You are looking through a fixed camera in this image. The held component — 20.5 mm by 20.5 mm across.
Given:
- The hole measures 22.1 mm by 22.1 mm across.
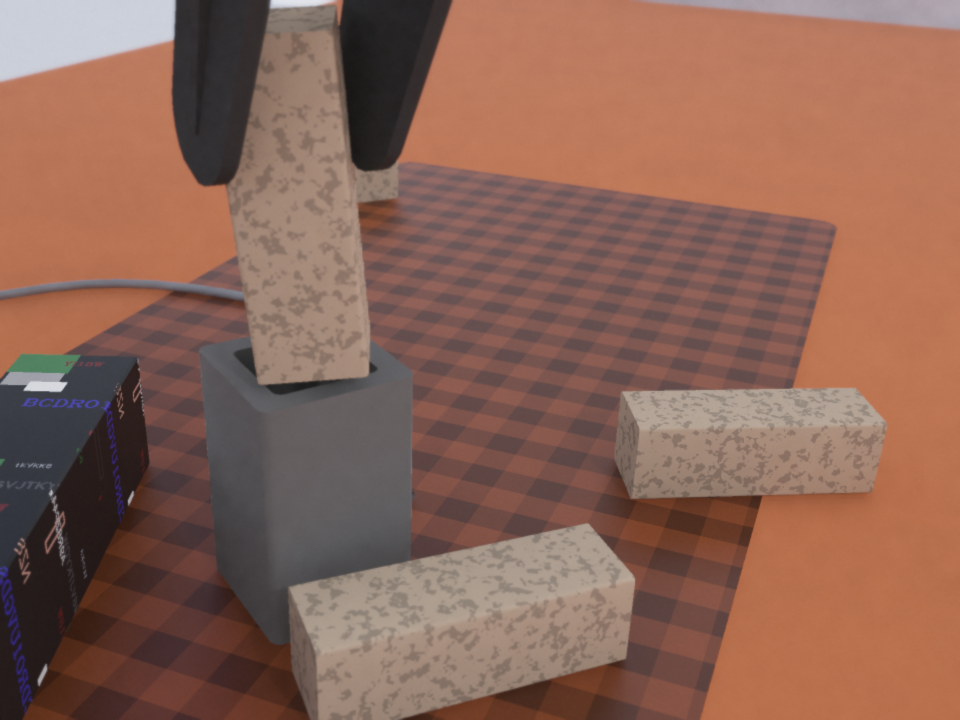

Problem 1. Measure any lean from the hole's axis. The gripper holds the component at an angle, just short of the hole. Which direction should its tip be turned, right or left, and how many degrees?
Left, 5 degrees
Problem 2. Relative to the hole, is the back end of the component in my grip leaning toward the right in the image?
No
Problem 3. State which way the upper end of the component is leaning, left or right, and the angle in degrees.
Left, 5 degrees
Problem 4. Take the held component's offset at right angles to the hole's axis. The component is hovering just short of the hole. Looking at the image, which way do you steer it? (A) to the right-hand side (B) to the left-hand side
B
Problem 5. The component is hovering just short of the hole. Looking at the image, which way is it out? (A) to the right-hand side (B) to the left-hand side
A
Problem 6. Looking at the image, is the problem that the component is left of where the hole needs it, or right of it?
It's right of it.
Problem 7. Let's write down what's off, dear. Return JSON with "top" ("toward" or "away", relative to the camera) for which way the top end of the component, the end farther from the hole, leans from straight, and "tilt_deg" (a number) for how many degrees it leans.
{"top": "toward", "tilt_deg": 3}
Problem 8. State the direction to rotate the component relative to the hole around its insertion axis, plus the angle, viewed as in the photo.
counterclockwise, 29°
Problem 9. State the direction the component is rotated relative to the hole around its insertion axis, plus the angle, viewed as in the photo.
clockwise, 29°
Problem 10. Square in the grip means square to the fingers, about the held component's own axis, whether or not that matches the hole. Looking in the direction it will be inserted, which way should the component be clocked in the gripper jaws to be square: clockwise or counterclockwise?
Counterclockwise
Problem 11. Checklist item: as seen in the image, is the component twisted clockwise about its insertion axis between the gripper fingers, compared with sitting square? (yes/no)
Yes
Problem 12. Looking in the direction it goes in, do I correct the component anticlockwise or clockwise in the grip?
anticlockwise
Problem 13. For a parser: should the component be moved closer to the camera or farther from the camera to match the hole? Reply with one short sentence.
It should be moved farther from the camera.
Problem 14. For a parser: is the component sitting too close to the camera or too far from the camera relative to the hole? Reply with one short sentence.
It is too close to the camera.
